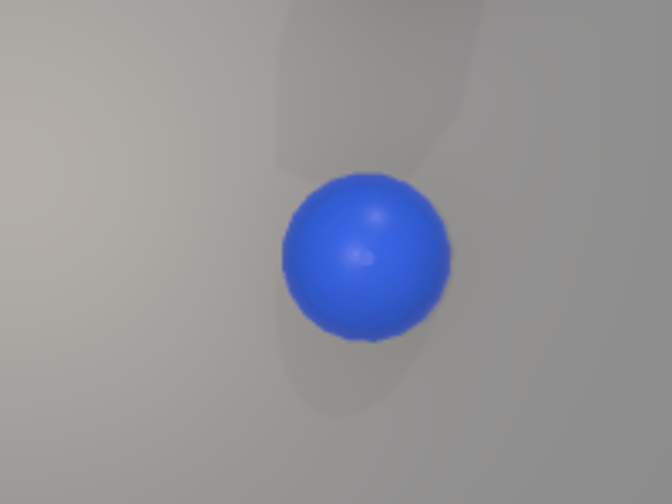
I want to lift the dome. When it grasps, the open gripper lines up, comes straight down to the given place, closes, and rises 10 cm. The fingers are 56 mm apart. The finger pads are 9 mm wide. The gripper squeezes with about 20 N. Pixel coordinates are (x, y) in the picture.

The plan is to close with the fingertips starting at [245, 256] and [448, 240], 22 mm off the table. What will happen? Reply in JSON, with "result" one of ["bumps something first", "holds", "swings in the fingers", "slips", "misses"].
{"result": "slips"}
